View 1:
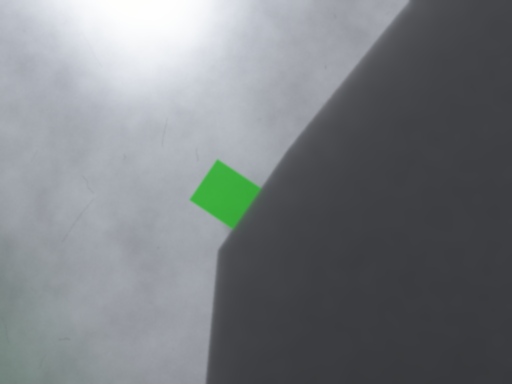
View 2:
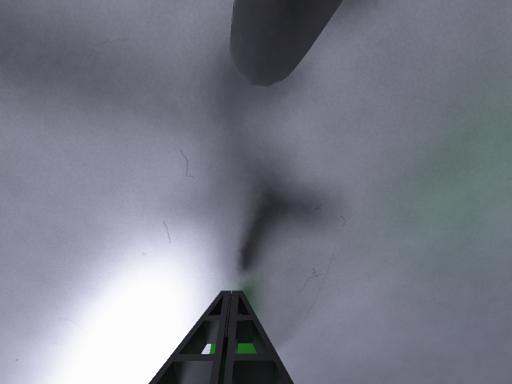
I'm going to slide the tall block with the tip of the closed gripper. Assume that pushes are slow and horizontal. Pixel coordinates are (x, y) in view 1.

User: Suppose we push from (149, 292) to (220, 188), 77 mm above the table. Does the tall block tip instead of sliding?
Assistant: Yes
